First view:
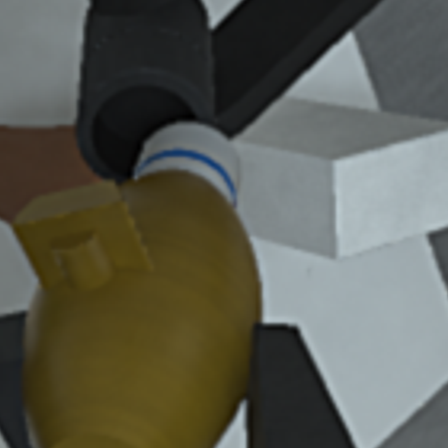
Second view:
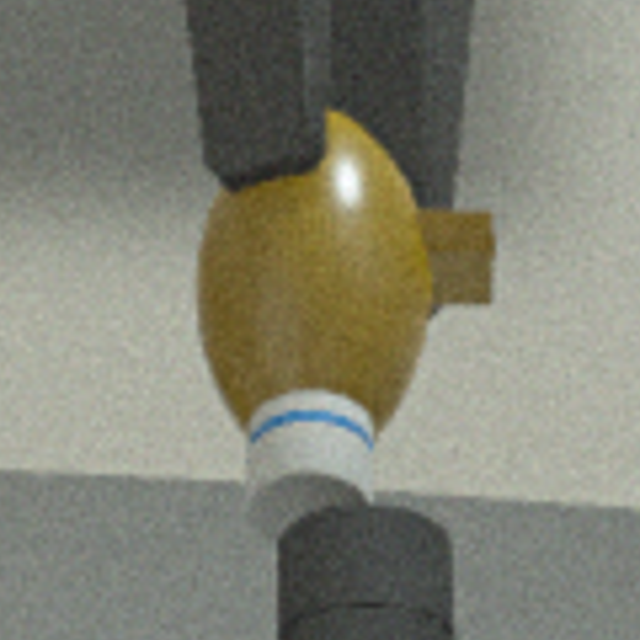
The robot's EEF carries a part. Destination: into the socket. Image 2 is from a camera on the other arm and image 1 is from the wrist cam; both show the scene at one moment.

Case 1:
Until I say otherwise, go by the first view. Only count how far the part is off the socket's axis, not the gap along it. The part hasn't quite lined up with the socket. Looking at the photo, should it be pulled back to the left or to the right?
It should be pulled back to the left.
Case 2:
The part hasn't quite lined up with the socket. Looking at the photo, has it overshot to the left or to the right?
It has overshot to the right.
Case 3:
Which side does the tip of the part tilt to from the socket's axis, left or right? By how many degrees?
10° right
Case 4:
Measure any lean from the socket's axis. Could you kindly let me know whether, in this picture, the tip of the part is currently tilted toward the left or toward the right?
The tip is tilted toward the right.
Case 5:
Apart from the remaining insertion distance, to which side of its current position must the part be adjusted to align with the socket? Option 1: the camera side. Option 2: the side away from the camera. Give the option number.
1
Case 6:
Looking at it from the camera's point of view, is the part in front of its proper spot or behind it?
behind
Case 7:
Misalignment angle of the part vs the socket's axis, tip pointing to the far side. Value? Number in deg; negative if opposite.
-3
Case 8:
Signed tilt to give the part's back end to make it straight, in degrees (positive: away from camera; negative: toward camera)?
-3°
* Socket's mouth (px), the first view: [145, 134]
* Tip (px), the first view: [191, 165]
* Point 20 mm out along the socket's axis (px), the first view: [143, 242]
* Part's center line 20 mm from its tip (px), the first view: [157, 283]
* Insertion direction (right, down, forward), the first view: [0.02, -0.68, 0.74]
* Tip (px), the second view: [309, 512]
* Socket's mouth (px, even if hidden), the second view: [364, 542]
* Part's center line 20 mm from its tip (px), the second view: [312, 337]
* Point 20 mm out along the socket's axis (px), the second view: [361, 342]
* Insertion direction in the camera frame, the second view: [-0.01, 0.94, -0.34]
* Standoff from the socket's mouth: 1.1 mm
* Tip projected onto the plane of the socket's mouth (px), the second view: [309, 523]
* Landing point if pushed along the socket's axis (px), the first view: [191, 159]
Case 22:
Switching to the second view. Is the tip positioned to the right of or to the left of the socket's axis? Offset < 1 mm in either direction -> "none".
Left
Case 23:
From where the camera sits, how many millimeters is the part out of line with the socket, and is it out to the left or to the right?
4.6 mm, to the left
